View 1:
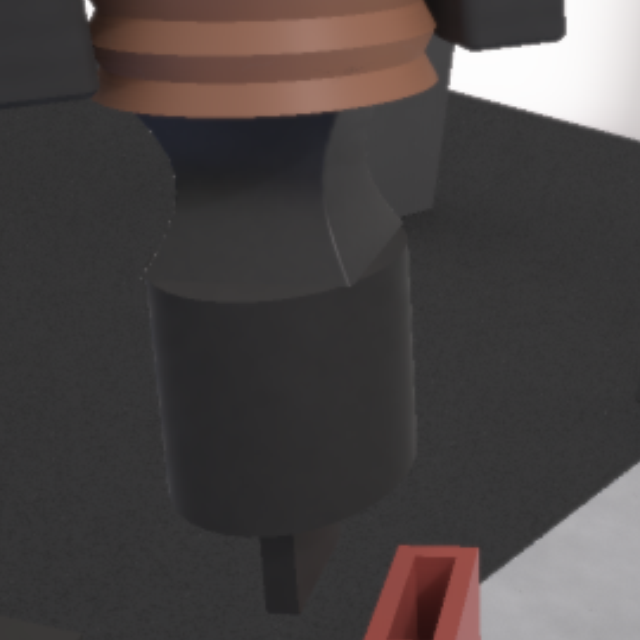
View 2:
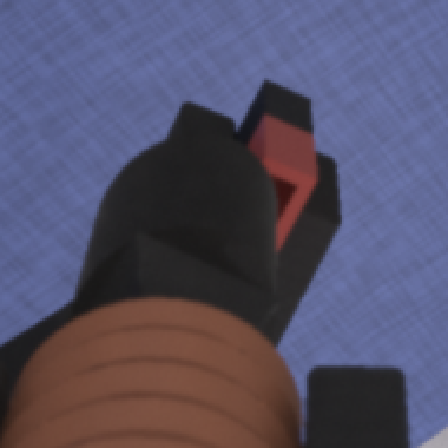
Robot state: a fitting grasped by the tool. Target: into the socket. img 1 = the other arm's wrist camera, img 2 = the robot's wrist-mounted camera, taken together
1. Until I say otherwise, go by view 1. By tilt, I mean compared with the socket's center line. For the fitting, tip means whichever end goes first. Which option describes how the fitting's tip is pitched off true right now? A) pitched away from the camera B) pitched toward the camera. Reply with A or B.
A

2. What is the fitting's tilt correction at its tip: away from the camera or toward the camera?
The tip needs 1.9° toward the camera.

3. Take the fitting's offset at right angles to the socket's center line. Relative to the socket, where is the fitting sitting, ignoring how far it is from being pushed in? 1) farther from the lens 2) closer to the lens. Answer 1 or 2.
1

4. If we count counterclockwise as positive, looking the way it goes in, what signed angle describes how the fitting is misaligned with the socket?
-2.8°

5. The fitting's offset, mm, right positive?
-9.8 mm
